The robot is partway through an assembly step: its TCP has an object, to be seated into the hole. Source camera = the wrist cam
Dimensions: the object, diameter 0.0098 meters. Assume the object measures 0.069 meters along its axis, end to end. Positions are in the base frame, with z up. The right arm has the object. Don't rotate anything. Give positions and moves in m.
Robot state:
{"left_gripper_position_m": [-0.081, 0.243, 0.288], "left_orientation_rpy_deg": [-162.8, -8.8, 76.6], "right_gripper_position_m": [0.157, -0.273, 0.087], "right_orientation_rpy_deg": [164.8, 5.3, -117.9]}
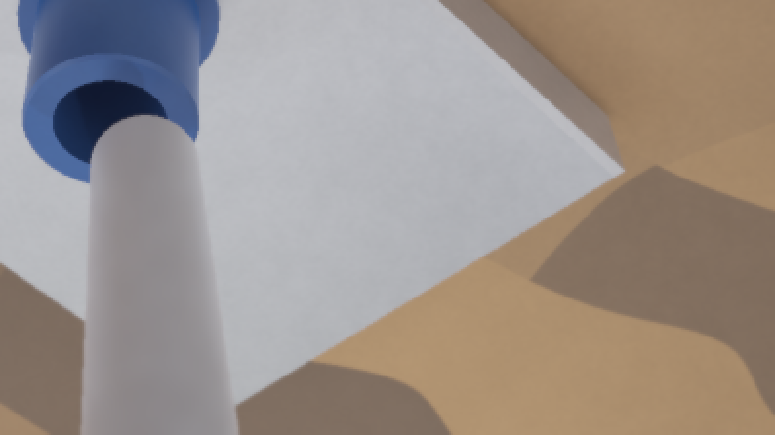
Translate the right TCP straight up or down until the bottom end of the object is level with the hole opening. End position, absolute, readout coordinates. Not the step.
[0.157, -0.273, 0.078]
